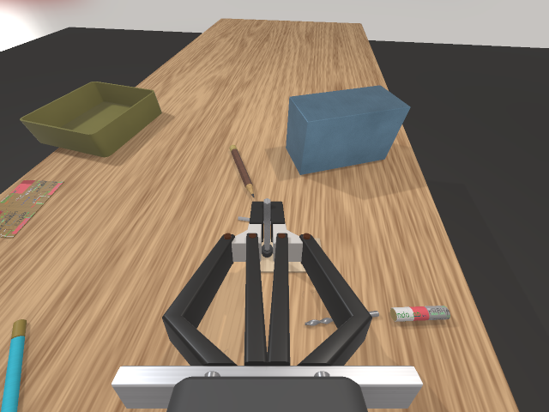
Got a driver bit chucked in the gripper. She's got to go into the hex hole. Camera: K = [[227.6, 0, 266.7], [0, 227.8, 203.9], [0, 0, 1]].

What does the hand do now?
It's lined up and straight, so push it straight in.
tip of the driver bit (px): [267, 248]
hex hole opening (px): [267, 248]
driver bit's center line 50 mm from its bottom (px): [267, 217]
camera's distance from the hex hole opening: 22.6 cm
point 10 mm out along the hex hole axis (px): [267, 243]
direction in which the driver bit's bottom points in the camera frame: [0.00, 0.65, 0.76]
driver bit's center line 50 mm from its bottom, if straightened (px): [267, 217]
